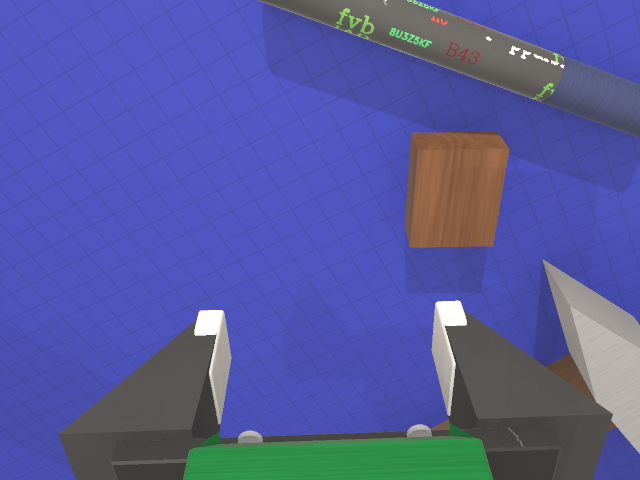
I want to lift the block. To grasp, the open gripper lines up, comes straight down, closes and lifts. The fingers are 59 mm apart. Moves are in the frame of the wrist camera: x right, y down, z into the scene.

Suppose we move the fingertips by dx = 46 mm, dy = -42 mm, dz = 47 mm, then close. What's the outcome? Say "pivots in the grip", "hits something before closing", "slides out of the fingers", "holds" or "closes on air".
holds

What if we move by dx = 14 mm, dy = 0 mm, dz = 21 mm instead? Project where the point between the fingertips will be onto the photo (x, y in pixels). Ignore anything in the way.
[371, 320]
